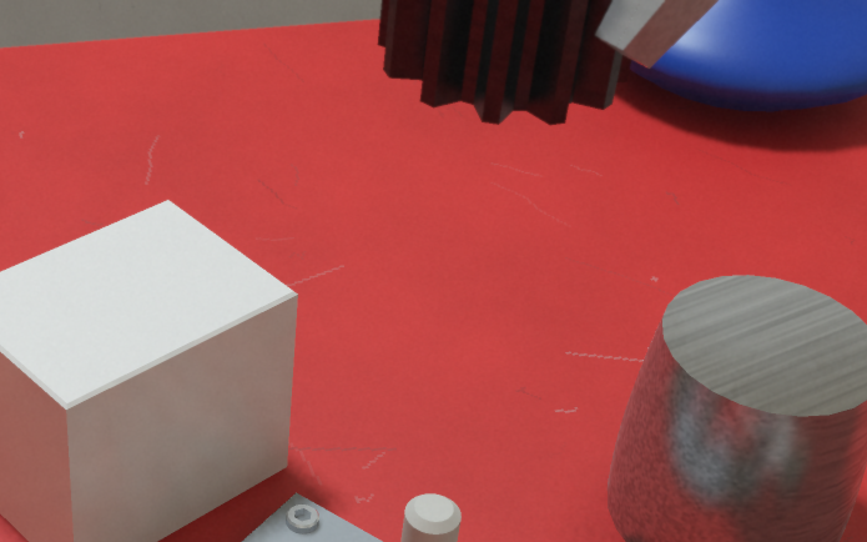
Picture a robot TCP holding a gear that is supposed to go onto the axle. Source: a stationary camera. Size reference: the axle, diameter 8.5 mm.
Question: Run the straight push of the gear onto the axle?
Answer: Yes. It's lined up and straight, so slide it straight on.
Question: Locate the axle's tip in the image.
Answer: (434, 507)
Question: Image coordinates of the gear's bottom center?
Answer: (502, 59)
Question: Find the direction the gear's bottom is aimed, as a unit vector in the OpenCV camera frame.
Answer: [-0.08, 0.76, 0.64]
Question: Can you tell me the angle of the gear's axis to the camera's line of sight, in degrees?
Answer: 61
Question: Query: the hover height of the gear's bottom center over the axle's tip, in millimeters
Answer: 75
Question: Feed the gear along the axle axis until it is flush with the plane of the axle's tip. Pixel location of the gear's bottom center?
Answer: (435, 508)
